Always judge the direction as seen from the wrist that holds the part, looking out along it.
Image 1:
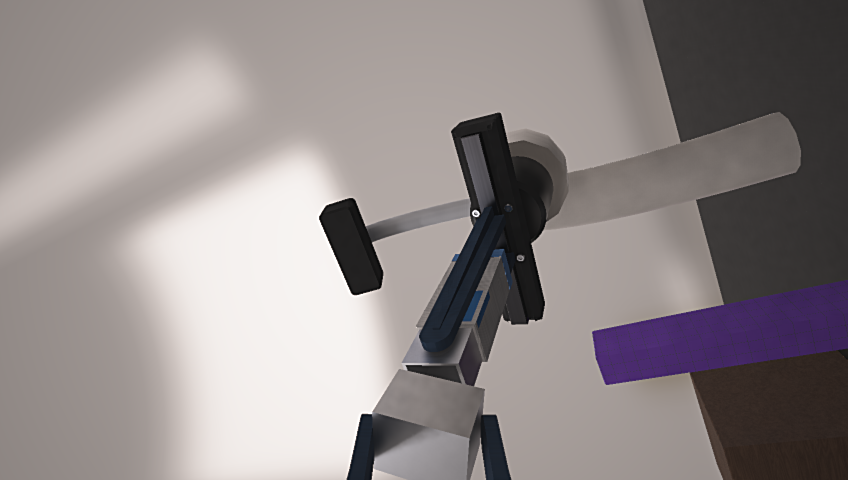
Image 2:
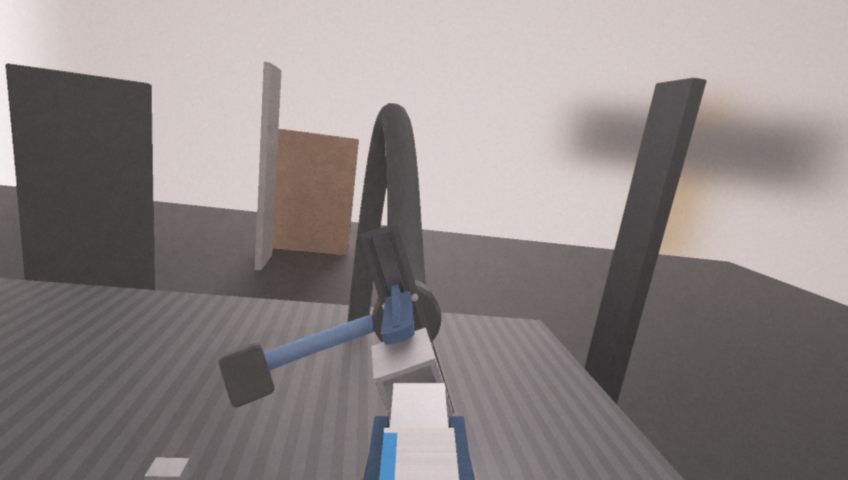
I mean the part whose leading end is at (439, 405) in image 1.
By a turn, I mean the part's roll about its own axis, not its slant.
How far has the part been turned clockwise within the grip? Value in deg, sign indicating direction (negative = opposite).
+1
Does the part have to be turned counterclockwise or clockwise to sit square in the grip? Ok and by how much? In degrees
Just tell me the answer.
1 deg counterclockwise
